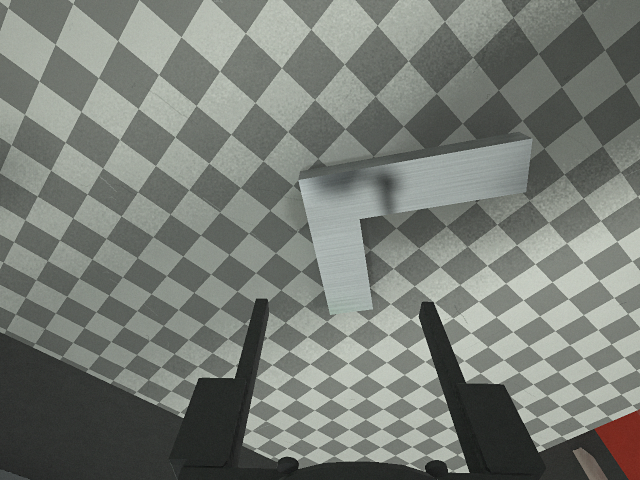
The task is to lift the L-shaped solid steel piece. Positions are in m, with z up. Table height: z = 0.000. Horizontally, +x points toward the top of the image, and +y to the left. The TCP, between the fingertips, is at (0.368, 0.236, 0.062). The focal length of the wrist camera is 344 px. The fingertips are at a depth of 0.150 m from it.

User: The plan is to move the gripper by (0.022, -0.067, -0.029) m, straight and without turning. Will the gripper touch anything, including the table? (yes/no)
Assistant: no

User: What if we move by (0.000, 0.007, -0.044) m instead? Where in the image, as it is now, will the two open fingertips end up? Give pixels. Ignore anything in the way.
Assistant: (266, 252) and (387, 254)

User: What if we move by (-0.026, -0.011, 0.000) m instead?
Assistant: (296, 348) and (435, 351)
